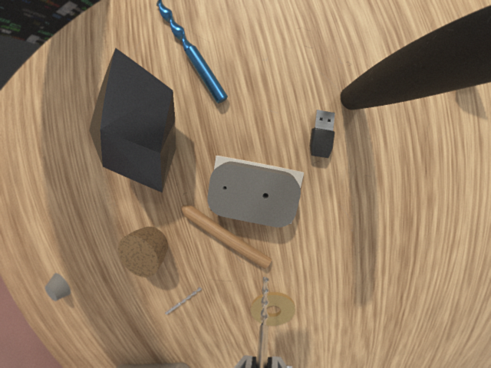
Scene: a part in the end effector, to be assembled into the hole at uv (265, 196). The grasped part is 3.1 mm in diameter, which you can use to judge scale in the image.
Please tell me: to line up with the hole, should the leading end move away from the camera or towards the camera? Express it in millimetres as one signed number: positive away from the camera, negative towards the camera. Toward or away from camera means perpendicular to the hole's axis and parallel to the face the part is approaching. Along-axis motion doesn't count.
-27.8
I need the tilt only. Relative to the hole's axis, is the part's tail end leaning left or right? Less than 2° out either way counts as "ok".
ok
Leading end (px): (266,278)
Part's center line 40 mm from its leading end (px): (262,347)
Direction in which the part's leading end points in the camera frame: [0.09, -0.23, 0.97]
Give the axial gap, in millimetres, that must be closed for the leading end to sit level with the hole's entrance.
Can't tell exactly when looking along the axis: about 31 to 46 mm. A side view would settle it.
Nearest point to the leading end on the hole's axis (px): (263,222)
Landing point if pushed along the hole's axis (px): (267,238)
